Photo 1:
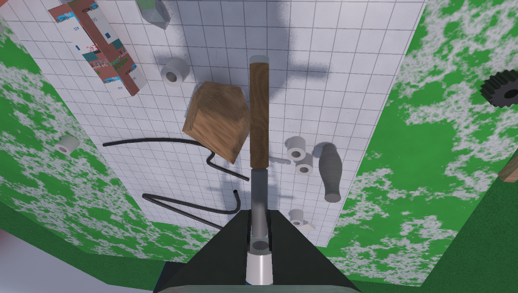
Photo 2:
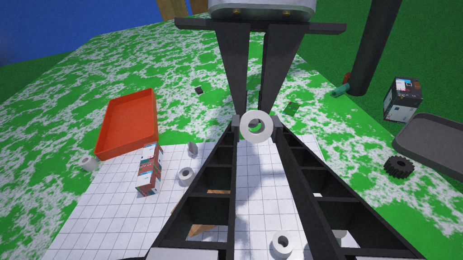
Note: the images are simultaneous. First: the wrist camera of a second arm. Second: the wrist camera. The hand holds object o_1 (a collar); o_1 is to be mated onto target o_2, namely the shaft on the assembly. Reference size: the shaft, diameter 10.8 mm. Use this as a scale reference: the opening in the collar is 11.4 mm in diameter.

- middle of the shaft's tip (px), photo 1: (259, 236)
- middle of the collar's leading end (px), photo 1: (260, 245)
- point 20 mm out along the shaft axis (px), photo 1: (259, 264)
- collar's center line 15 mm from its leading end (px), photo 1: (260, 266)
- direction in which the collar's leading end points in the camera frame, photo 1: [0.00, -0.99, -0.10]
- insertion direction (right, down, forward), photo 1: [0.00, -0.99, -0.10]
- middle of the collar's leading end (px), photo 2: (253, 124)
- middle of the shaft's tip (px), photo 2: (252, 121)
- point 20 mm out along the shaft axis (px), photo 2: (254, 123)
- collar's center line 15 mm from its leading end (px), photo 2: (255, 126)
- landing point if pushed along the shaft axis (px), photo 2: (253, 123)
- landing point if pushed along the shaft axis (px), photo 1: (260, 235)

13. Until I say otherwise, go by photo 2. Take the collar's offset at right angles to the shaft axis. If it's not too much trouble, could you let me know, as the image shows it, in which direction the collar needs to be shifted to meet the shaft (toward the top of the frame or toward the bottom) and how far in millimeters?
Toward the top of the frame, 1.6 mm
